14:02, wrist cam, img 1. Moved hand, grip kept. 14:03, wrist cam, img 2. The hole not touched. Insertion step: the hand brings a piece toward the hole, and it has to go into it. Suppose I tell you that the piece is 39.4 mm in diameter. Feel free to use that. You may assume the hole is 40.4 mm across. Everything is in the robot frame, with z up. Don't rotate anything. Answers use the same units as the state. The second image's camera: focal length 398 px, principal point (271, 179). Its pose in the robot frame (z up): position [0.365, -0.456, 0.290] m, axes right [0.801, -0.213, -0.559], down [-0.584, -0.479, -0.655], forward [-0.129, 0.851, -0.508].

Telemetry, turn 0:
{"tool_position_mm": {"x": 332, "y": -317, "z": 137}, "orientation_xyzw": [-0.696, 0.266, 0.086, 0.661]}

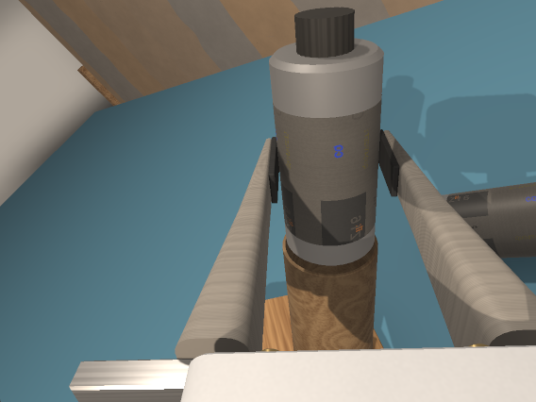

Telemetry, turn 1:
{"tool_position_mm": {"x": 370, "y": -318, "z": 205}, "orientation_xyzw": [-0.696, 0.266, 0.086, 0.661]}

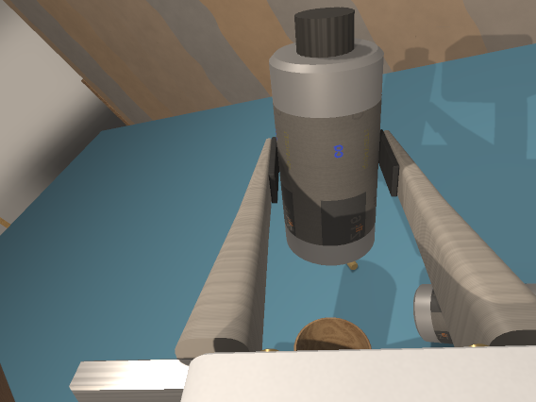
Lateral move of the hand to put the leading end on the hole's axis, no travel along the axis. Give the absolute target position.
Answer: {"x": 370, "y": -318, "z": 205}
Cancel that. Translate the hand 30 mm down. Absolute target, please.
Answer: {"x": 370, "y": -318, "z": 175}
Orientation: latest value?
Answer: [-0.696, 0.266, 0.086, 0.661]
